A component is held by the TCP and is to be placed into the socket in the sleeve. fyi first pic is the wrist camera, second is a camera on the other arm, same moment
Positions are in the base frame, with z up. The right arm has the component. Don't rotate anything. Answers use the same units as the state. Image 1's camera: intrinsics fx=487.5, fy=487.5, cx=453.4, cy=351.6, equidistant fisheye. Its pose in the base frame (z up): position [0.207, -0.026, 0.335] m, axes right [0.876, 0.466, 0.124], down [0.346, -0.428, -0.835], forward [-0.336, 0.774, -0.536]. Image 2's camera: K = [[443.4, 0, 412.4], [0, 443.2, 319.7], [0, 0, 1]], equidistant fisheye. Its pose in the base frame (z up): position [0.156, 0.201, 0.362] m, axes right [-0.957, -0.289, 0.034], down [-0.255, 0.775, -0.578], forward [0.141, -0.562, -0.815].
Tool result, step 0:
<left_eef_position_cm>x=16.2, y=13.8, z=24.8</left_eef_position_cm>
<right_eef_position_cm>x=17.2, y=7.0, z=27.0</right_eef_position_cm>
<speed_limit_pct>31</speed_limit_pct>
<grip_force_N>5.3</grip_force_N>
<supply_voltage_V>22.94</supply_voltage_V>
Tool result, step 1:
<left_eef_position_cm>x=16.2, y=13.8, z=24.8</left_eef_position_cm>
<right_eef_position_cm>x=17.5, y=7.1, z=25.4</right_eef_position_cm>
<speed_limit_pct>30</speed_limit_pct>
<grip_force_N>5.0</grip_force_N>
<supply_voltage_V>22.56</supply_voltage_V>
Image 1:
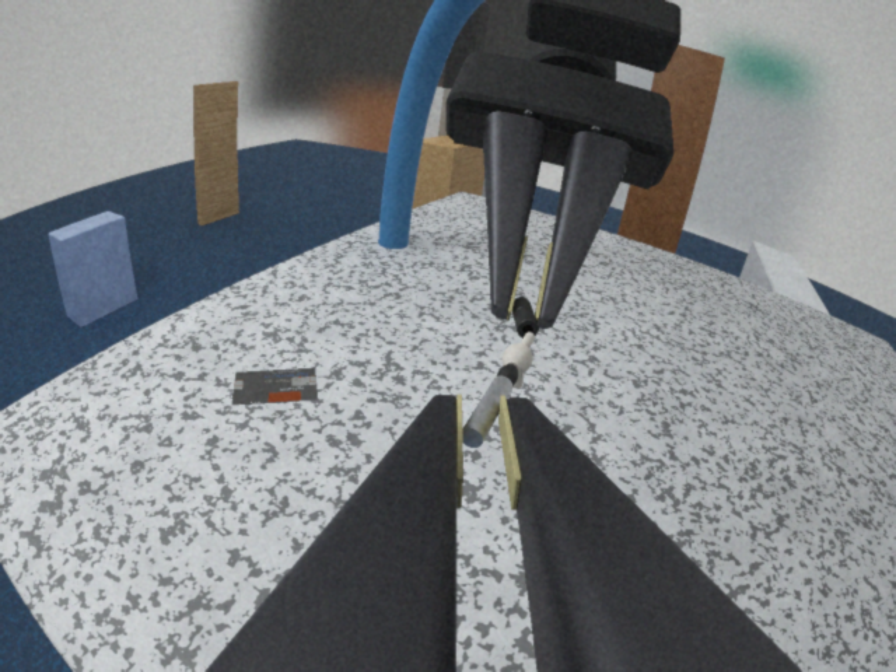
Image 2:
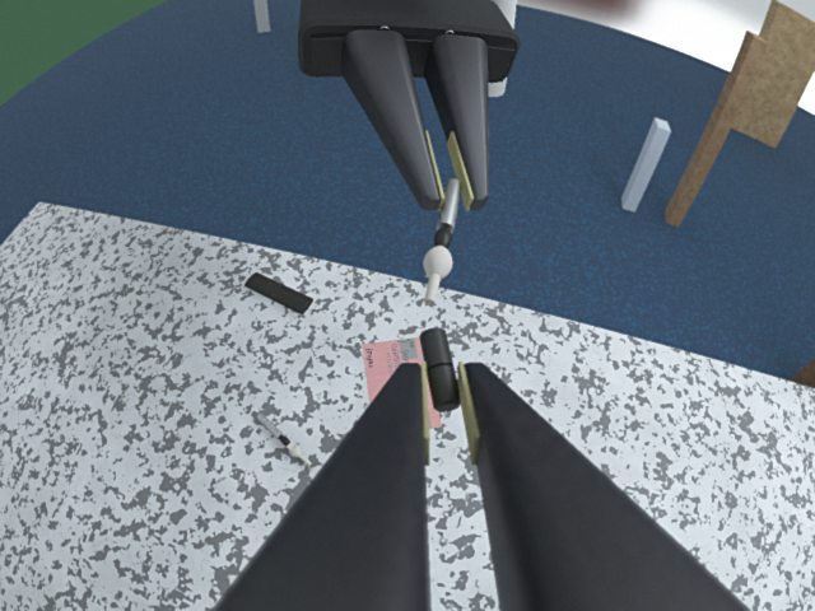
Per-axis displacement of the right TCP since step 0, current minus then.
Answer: x=0.3, y=0.1, z=-1.6
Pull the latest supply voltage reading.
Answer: 22.56 V
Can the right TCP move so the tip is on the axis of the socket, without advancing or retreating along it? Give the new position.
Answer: x=17.6, y=7.1, z=25.2
